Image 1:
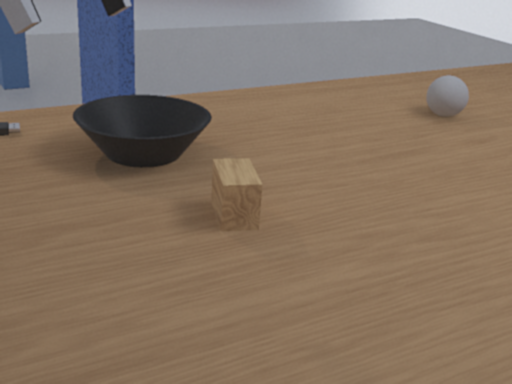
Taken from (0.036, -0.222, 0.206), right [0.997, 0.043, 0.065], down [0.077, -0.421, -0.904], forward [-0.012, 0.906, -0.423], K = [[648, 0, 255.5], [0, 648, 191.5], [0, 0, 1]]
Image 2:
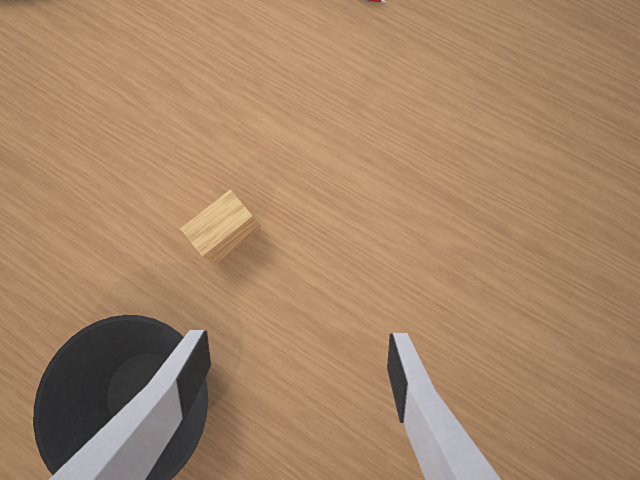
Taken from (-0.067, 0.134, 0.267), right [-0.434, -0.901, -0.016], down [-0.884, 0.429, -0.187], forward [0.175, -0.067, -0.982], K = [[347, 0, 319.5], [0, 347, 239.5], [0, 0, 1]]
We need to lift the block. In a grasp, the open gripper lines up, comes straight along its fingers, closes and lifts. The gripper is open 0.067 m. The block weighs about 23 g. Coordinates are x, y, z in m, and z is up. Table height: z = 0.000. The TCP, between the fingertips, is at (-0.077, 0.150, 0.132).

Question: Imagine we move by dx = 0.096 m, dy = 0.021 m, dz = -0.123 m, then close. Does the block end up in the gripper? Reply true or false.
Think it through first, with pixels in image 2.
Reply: Open fingertips: (189, 224) and (276, 224)
Their height above the table: 0.009 m
Way in: clear.
The fingers overlap it by 0.033 m from their tips.
Width at the pads: 0.049 m
Once gripped, the pads press on it head-on.
Weight: about 23 g
Center of mass: (223, 227)
The pads can hold that.
Answer: true
